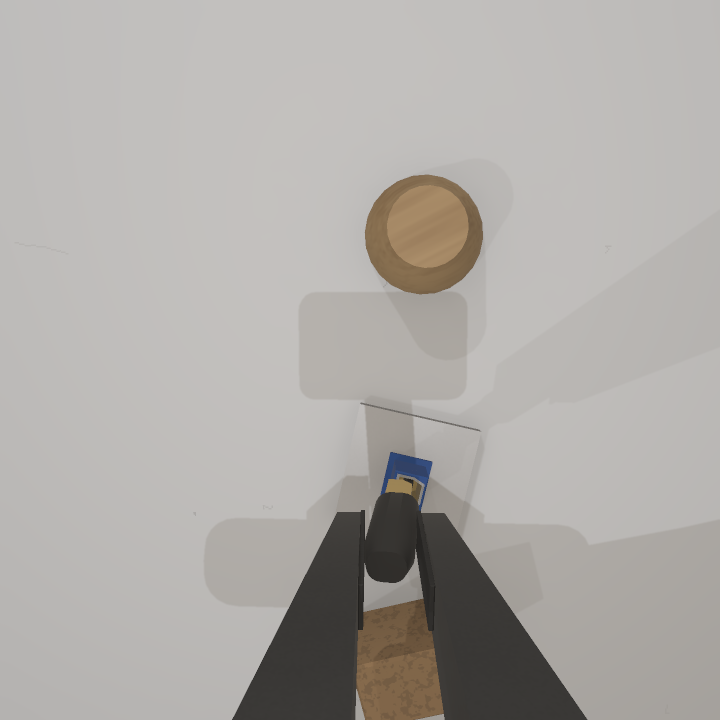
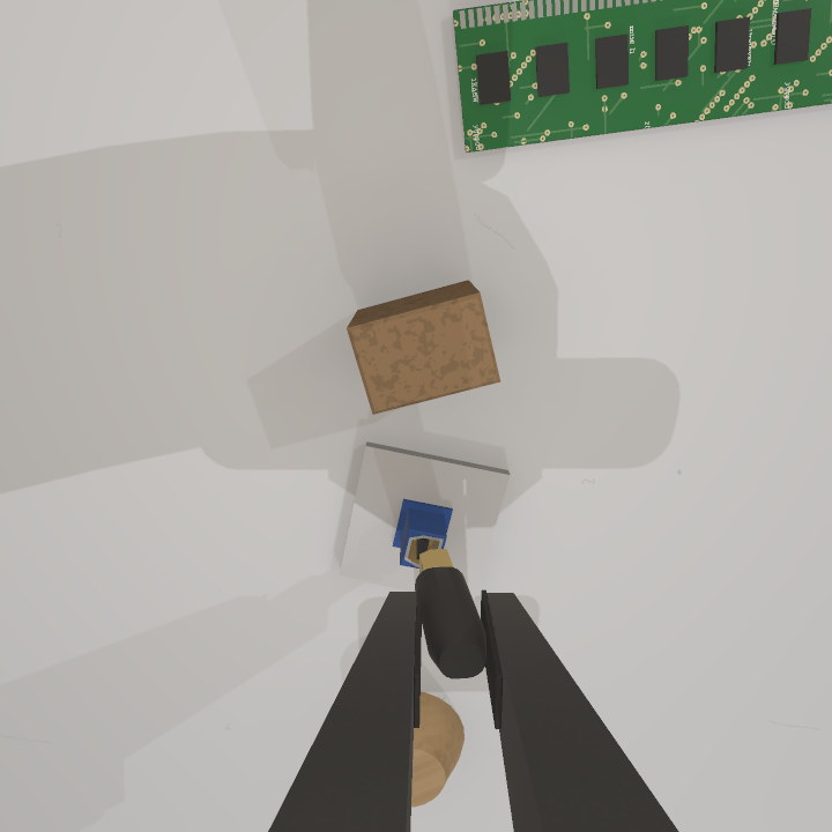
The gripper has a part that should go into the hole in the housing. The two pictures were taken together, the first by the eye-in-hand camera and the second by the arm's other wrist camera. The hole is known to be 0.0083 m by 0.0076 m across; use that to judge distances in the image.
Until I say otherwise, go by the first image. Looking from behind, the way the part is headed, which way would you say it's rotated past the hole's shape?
Counterclockwise.
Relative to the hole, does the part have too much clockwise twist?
No.
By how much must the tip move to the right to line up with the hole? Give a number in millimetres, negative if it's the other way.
2
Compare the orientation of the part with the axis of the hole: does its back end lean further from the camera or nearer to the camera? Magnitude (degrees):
Further, 4.0°
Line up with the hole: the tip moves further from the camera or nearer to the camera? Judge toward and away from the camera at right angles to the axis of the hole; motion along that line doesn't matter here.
Further
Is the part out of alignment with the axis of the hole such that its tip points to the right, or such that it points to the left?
Right
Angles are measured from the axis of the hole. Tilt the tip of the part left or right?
Left
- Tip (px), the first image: [400, 491]
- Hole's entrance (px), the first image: [408, 491]
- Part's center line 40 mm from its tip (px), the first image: [387, 560]
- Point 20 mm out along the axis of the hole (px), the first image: [411, 515]
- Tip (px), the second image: [433, 562]
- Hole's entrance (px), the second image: [423, 551]
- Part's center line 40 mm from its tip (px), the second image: [460, 652]
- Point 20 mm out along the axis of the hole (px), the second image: [424, 594]
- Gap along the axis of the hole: 4 mm
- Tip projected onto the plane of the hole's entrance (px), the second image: [432, 555]
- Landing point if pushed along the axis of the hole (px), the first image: [400, 487]
